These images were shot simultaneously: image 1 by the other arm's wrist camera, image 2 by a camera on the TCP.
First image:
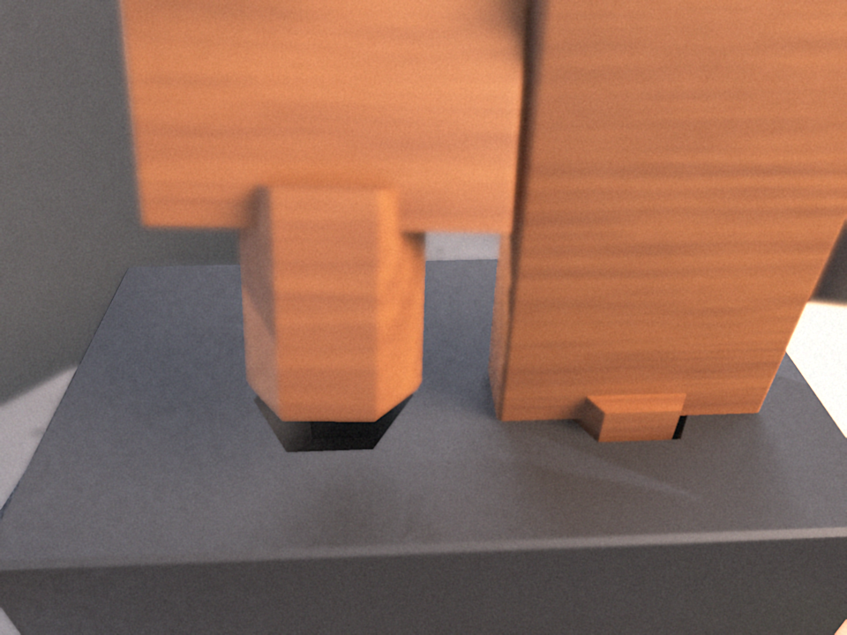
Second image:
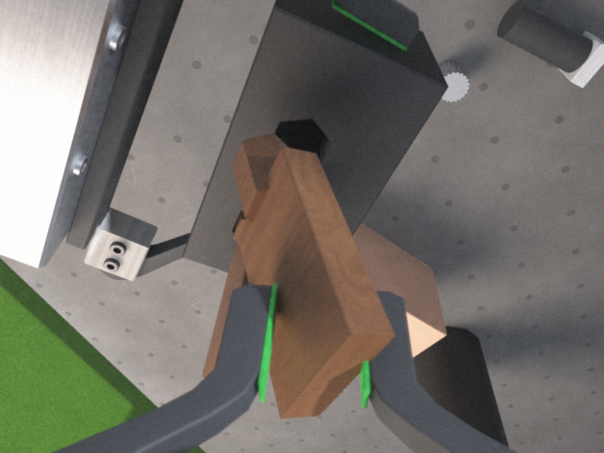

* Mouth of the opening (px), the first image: (333, 397)
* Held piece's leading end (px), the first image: (334, 388)
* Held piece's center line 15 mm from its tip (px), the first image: (332, 202)
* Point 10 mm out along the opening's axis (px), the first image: (325, 318)
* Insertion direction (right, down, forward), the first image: [-0.01, 0.78, 0.63]
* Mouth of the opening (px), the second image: (299, 146)
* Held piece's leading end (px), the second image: (261, 156)
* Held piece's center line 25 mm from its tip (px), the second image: (288, 238)
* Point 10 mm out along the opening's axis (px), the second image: (297, 167)
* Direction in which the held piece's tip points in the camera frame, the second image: [-0.25, -0.72, 0.64]
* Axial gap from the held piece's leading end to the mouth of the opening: 9.2 mm
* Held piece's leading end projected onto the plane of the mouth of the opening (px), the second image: (266, 137)
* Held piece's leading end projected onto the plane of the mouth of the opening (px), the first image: (342, 462)
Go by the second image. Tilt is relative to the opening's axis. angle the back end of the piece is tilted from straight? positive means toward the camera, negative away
-7°
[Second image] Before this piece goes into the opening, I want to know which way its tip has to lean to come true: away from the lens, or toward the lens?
Away from the lens
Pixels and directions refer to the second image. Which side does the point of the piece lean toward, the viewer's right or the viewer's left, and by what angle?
The viewer's left, 19°
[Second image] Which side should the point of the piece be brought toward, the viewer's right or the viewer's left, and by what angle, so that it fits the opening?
The viewer's right, 19°
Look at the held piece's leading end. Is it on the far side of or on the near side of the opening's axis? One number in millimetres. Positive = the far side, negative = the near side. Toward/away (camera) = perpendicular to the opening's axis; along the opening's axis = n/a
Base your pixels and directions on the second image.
-0.6
